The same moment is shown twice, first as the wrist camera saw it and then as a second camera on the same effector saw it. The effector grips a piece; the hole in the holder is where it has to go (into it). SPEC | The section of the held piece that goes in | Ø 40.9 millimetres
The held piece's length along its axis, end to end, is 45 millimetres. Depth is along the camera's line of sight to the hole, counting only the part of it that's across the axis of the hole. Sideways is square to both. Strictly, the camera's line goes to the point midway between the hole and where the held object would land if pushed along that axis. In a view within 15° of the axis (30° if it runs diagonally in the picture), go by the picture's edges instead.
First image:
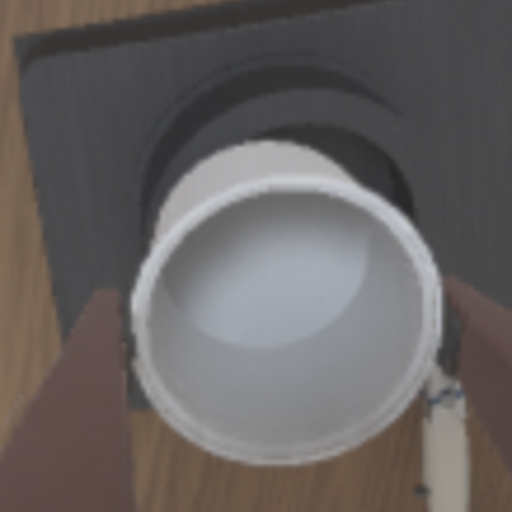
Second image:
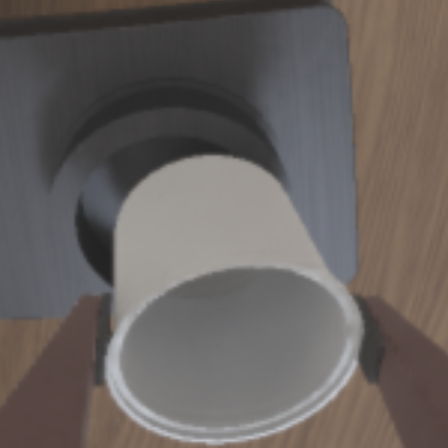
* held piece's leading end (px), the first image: (264, 248)
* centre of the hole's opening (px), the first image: (299, 236)
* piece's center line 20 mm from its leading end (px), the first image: (273, 279)
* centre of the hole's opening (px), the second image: (172, 224)
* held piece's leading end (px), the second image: (205, 232)
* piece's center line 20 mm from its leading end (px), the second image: (217, 283)
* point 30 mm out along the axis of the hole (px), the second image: (175, 287)
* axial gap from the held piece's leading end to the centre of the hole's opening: 4.4 mm
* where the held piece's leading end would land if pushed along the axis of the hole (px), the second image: (203, 224)
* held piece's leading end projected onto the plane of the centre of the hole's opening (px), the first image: (260, 239)
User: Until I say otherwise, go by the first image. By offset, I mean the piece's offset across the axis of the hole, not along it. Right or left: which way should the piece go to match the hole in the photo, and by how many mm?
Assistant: Right, 6.9 mm
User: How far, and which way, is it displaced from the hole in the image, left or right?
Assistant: 6.9 mm left
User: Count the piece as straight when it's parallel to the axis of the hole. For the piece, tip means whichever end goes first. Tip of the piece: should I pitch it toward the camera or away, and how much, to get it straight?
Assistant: Toward, 8°
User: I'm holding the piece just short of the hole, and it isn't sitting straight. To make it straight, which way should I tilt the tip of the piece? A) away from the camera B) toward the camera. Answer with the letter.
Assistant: B
